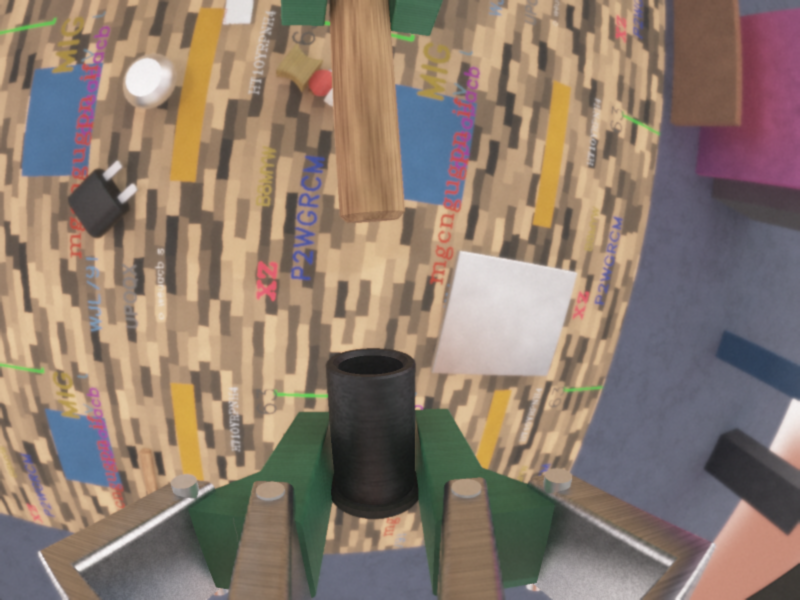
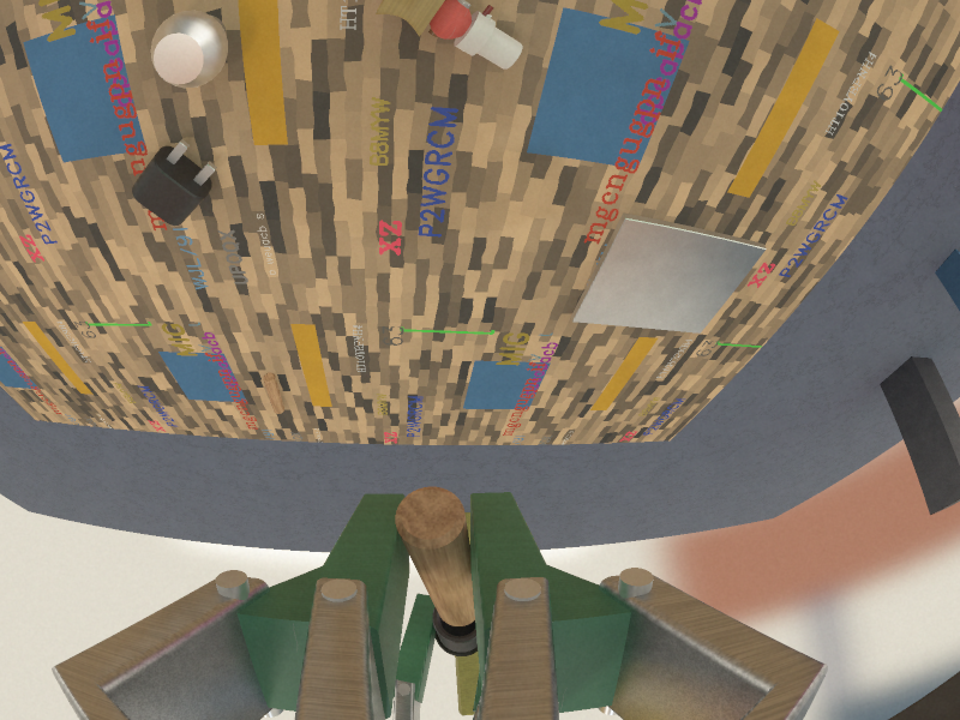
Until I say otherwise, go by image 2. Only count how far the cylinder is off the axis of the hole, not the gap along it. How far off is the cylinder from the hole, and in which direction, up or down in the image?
2.1 mm down
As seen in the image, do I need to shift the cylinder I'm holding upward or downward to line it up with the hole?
upward
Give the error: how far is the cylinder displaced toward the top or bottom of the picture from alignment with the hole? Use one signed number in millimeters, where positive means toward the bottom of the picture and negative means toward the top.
+2.1 mm
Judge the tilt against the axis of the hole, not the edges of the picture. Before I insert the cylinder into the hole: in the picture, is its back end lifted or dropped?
Lifted
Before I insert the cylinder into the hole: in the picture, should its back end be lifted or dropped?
Dropped
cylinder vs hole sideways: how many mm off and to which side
0.7 mm, right
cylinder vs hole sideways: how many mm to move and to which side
0.7 mm, left
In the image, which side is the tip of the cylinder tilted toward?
Right
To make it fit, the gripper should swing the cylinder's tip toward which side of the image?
Left
